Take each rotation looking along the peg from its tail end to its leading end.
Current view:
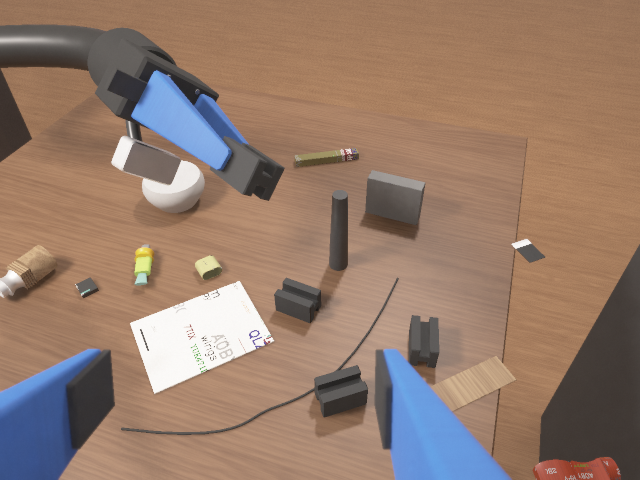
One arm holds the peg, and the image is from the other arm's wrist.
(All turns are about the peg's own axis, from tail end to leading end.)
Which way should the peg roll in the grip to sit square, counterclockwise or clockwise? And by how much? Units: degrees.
3 degrees counterclockwise

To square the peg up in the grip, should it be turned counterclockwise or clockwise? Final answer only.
Counterclockwise
